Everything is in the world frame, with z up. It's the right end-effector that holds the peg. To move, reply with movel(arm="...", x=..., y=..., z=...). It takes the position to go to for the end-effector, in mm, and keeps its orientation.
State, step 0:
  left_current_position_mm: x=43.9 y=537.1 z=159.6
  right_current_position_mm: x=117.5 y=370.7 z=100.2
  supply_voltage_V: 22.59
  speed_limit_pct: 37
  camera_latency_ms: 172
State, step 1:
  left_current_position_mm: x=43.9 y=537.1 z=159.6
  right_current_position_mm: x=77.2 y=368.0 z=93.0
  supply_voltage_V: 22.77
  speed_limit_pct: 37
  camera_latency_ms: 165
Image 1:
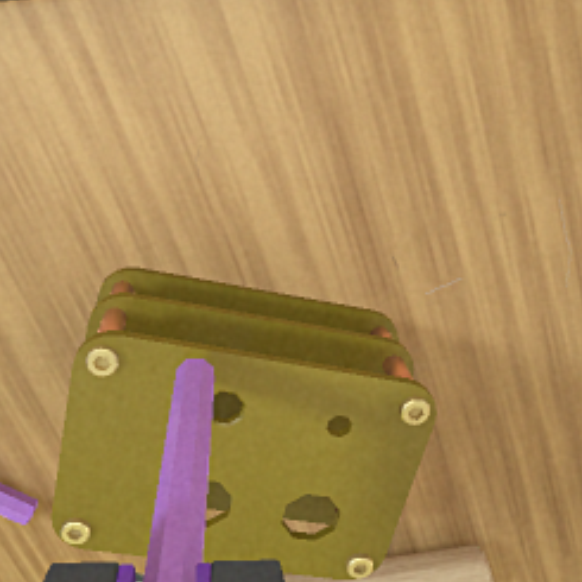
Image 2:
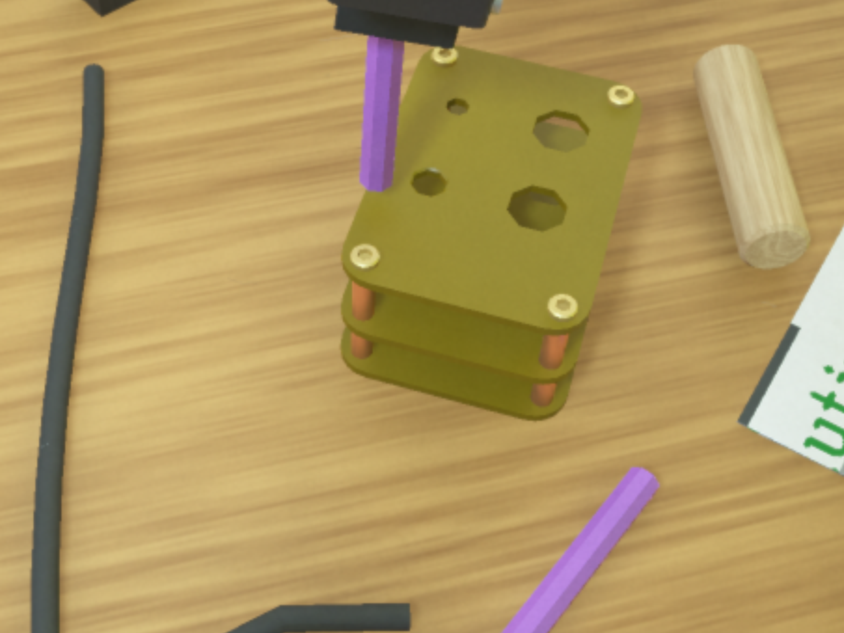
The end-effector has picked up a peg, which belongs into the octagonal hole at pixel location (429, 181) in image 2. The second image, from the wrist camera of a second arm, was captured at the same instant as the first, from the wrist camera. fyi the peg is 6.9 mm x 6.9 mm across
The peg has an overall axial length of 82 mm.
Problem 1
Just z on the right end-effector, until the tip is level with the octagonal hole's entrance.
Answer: movel(arm="right", x=77.2, y=368.0, z=87.9)
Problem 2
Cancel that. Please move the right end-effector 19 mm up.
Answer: movel(arm="right", x=77.2, y=368.0, z=112.0)
